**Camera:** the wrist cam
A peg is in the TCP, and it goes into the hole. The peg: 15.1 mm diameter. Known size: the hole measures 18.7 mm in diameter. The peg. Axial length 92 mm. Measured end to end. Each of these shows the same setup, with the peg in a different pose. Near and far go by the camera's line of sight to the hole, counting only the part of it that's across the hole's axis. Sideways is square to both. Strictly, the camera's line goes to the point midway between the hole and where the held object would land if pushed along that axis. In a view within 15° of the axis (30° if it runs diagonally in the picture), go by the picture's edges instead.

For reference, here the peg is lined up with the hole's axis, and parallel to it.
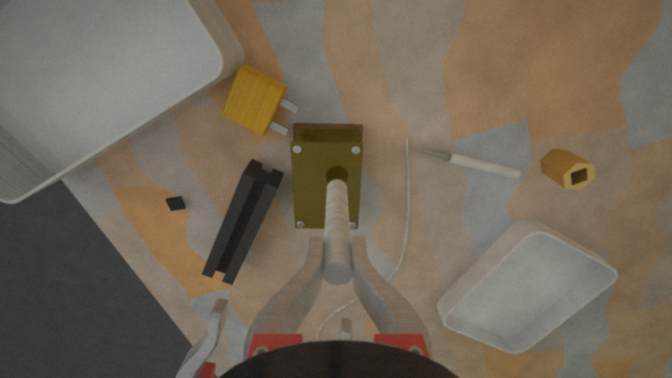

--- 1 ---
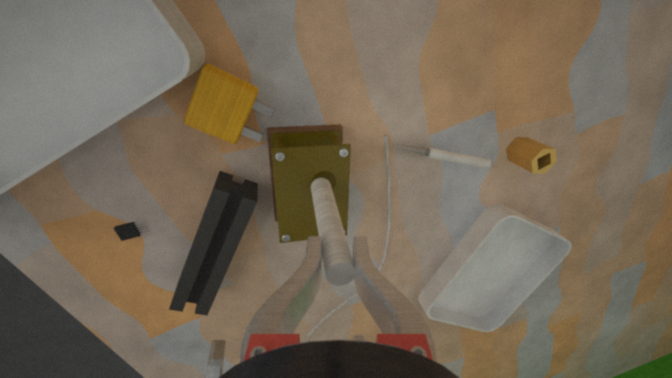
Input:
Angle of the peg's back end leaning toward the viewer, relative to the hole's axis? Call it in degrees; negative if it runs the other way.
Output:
0

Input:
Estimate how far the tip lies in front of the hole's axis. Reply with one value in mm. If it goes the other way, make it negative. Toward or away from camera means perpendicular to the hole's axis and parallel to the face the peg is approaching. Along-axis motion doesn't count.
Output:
-1.2

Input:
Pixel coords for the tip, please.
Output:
(320, 186)

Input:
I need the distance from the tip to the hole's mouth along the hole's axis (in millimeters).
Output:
2.9 mm

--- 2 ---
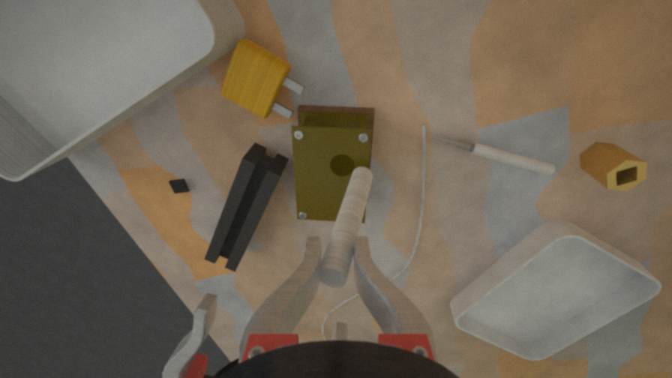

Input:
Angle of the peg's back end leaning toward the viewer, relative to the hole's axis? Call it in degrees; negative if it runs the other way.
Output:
-7

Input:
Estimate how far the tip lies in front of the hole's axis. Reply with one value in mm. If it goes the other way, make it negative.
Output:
-3.3

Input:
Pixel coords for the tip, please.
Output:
(362, 175)

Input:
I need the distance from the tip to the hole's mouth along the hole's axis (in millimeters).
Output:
6.5 mm

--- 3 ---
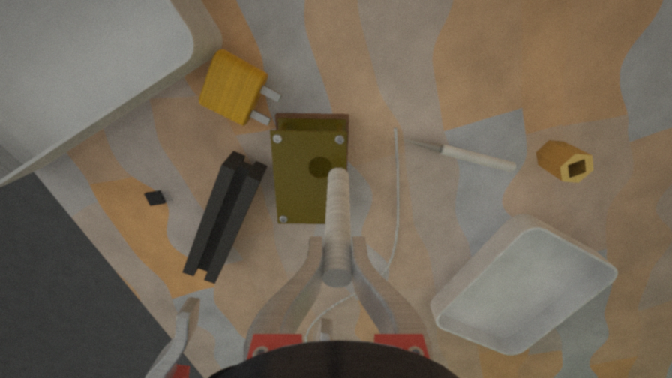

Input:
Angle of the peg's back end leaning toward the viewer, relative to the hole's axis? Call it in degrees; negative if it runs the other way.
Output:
-8

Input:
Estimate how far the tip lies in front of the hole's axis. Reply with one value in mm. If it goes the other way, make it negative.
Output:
-0.6

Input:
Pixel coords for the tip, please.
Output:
(338, 176)

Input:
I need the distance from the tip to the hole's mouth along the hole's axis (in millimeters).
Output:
12.9 mm

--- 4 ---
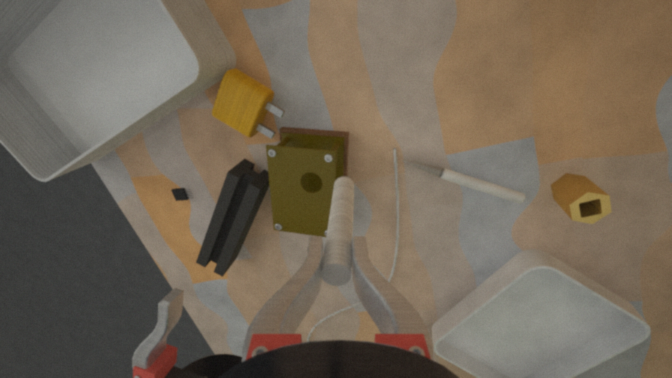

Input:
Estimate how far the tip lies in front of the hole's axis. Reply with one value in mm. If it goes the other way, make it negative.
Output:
18.3

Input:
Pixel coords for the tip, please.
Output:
(344, 185)

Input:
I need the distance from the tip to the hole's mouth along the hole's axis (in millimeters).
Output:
12.0 mm

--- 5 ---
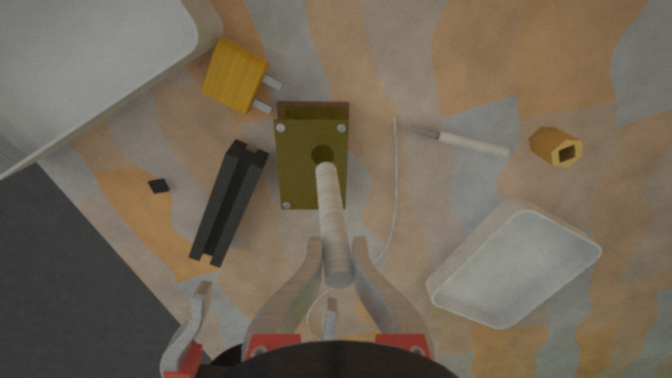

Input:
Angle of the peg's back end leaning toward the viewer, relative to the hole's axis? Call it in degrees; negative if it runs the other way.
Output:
-10

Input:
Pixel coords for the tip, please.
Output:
(326, 170)

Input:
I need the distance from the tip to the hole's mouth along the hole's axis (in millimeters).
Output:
26.1 mm

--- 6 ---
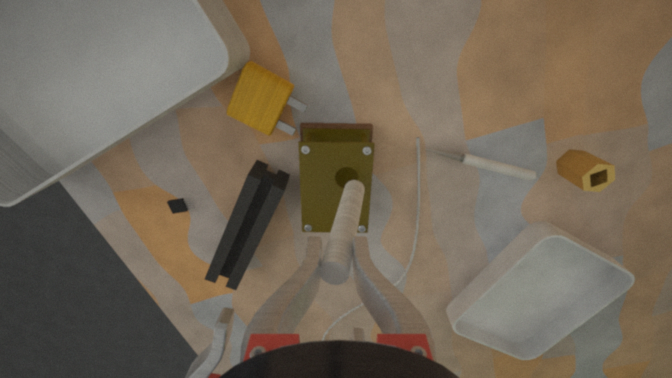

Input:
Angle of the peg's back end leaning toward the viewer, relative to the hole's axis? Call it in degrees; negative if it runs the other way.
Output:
1

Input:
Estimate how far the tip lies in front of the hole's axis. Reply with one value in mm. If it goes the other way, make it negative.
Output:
-4.1

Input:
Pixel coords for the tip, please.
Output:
(354, 189)

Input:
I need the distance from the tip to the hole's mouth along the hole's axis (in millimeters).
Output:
12.3 mm
